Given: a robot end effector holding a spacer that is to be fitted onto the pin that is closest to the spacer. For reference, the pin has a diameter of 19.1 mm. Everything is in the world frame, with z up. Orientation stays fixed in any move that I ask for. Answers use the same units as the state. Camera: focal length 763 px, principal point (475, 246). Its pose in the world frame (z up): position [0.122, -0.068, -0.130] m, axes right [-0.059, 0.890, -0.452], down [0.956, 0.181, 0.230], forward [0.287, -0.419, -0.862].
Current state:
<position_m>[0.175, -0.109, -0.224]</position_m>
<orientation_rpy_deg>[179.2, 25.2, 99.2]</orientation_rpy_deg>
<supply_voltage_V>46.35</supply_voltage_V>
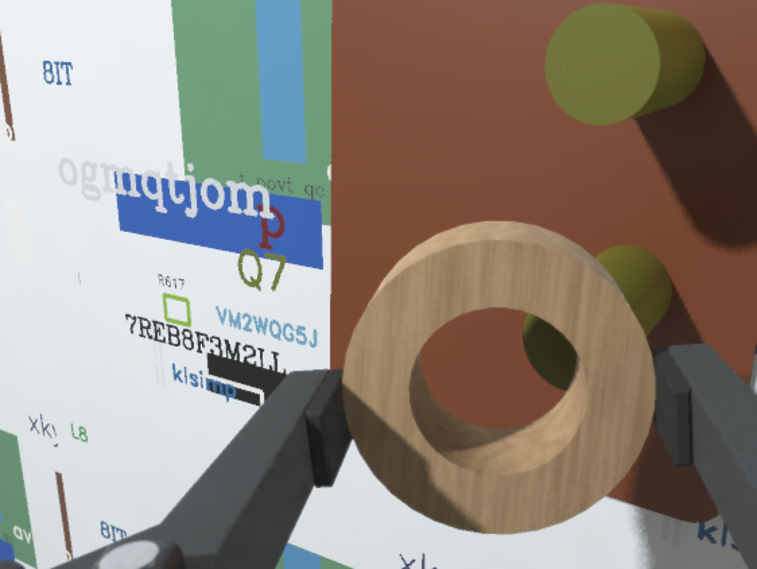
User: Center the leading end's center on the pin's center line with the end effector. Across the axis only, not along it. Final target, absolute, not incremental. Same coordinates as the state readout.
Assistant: [0.178, -0.103, -0.224]
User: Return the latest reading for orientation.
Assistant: [179.2, 25.2, 99.2]
